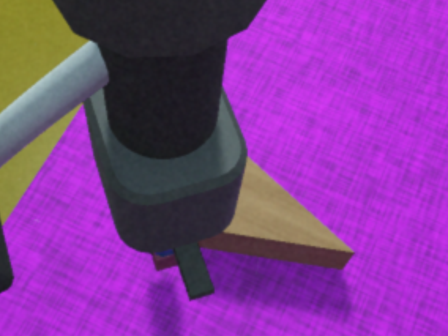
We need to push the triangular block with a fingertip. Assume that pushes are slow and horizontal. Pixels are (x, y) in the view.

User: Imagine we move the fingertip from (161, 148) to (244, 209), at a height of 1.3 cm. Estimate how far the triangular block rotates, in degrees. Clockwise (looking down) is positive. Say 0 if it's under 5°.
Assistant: 0
